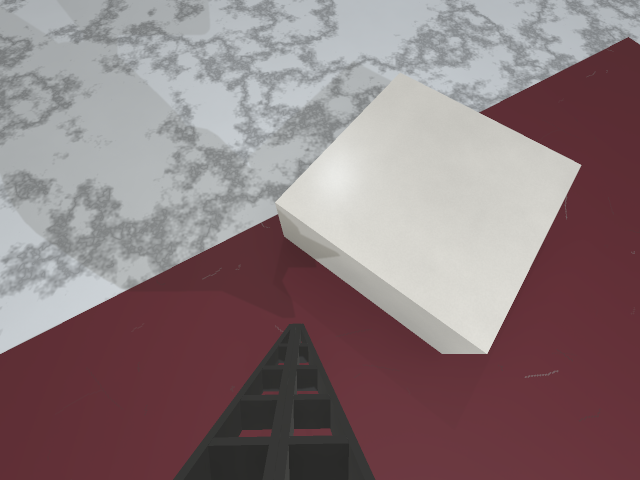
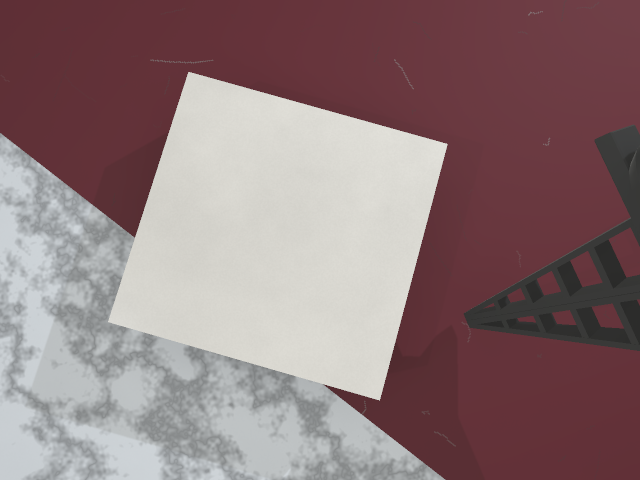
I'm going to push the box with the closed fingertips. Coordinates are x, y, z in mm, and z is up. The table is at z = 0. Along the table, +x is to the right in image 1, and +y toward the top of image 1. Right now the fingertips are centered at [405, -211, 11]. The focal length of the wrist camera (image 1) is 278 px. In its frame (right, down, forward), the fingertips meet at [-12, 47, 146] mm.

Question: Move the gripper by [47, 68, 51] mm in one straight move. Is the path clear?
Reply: No
